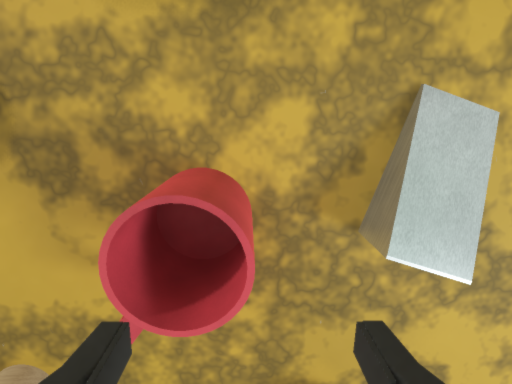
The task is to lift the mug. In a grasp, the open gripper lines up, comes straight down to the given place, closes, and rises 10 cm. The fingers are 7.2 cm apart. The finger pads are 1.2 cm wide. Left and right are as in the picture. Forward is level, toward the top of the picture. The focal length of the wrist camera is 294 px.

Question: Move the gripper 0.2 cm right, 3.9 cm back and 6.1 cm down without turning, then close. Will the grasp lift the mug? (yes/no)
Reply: no
